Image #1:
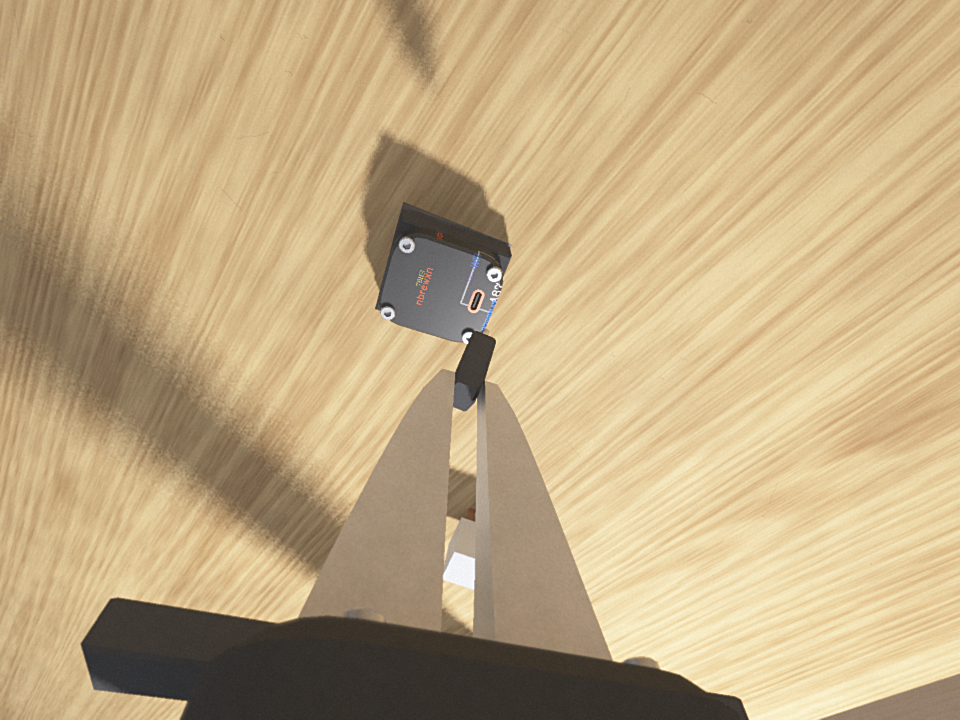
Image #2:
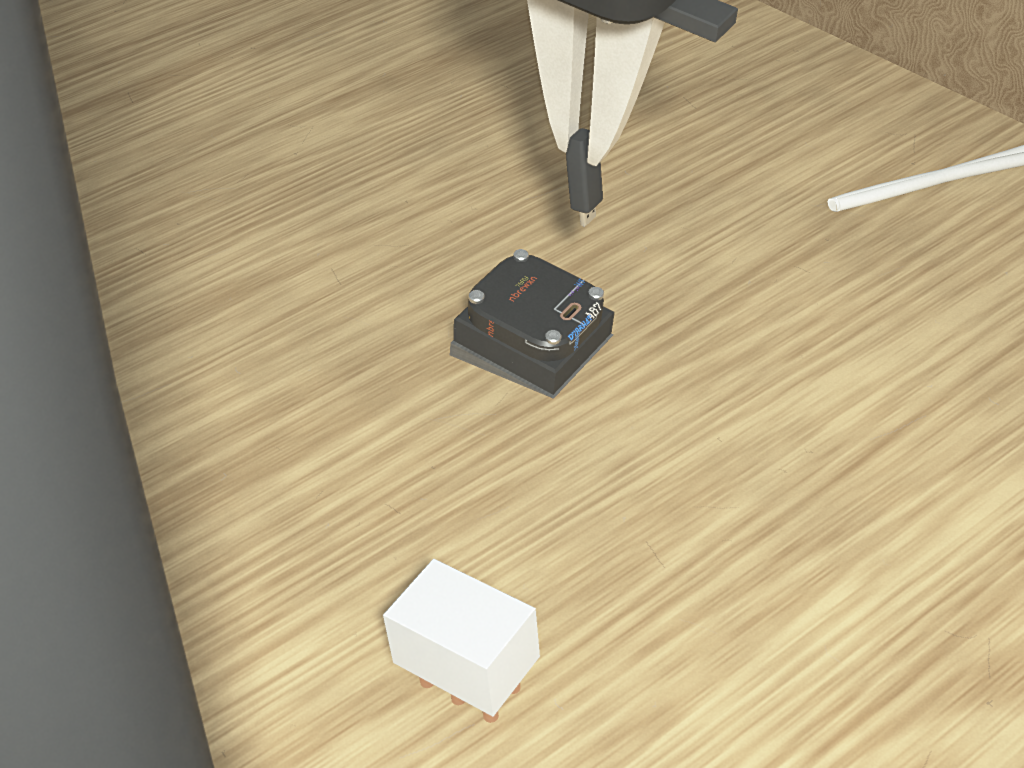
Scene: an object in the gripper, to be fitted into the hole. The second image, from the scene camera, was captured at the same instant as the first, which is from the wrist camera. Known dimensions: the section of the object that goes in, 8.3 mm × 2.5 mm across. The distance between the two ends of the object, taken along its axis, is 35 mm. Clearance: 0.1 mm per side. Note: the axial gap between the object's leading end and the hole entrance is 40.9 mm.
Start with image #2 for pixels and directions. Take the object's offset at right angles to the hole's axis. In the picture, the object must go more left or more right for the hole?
More left
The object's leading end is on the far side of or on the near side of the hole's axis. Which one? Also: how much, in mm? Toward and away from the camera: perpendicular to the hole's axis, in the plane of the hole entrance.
5.1 mm to the far side
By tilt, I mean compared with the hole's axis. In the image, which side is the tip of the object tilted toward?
Right
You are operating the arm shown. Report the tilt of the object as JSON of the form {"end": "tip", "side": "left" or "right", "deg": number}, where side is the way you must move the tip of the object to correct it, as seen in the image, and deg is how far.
{"end": "tip", "side": "left", "deg": 10}
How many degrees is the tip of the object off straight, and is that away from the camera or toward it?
6°, toward the camera
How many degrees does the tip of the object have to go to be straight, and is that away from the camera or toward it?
6°, away from the camera
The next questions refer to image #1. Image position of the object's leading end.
x=482, y=339
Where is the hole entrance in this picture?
x=476, y=301
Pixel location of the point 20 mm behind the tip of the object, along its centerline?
x=472, y=368
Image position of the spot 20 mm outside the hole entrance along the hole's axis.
x=476, y=324
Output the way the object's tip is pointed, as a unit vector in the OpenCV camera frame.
[0.16, -0.46, 0.87]
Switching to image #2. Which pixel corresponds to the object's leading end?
x=588, y=220
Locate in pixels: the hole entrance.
x=570, y=311
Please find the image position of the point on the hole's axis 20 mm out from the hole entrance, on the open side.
x=575, y=272
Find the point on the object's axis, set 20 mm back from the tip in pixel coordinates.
x=584, y=172
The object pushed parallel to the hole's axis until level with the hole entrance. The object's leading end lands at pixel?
x=578, y=303
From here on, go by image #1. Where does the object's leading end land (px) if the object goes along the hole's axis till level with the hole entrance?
x=480, y=289
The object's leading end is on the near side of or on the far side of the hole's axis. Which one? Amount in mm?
5.3 mm to the near side
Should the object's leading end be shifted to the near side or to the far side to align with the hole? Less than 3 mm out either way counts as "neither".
far side
